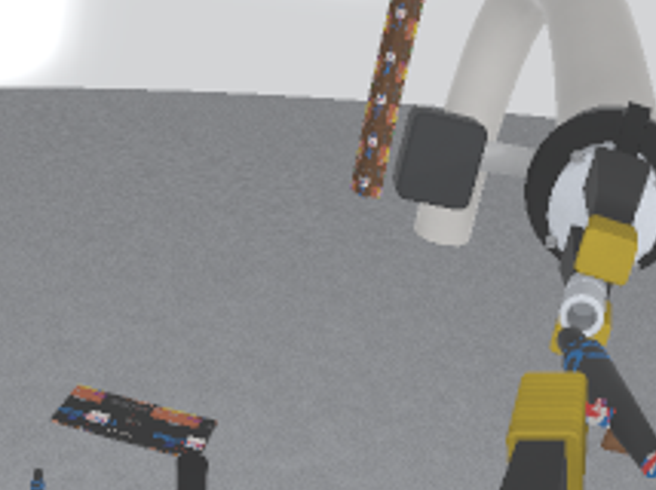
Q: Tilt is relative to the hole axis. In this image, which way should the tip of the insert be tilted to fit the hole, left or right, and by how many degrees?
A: Right, 18 degrees
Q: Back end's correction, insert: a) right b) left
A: b
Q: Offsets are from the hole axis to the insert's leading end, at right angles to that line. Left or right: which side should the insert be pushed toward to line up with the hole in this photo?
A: right
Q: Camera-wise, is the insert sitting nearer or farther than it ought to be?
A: farther
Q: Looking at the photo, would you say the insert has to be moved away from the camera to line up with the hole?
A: No
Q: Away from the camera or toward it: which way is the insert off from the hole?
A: away
